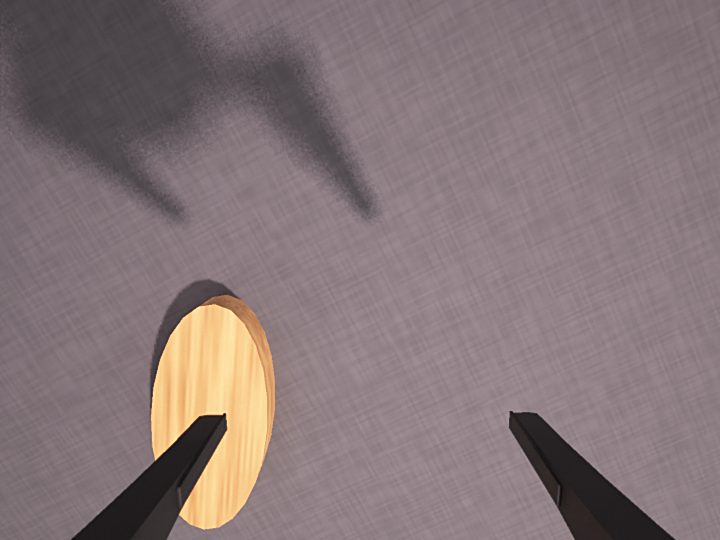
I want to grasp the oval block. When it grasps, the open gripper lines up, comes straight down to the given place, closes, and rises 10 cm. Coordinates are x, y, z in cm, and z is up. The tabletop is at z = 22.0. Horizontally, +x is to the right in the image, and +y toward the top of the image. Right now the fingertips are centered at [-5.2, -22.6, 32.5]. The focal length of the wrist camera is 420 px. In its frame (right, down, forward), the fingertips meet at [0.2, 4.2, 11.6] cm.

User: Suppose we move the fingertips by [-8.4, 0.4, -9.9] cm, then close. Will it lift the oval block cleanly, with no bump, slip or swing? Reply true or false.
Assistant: false
